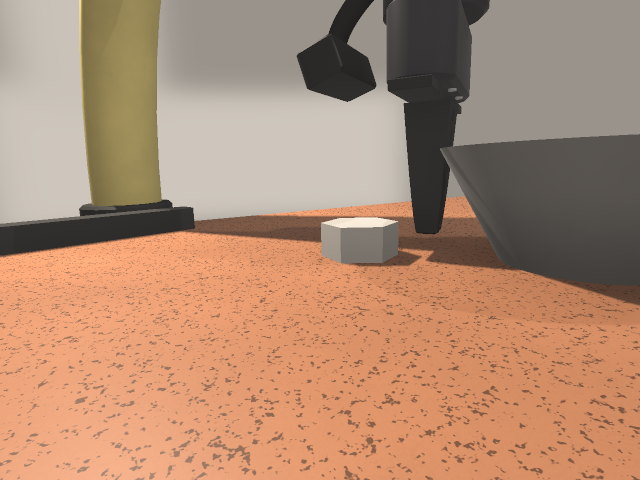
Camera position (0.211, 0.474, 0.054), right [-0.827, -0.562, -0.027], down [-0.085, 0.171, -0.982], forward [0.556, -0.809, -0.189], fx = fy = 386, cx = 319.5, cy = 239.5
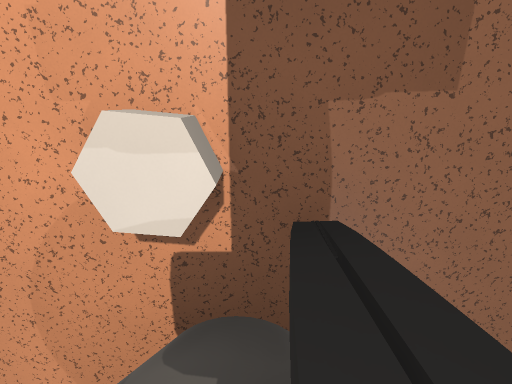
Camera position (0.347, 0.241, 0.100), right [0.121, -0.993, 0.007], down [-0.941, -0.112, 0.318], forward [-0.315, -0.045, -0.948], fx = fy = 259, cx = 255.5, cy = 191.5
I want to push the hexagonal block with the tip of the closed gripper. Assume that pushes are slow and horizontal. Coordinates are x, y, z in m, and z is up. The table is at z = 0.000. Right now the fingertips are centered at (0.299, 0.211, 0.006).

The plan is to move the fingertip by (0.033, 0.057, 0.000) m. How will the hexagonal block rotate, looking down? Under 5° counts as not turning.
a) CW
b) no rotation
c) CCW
c
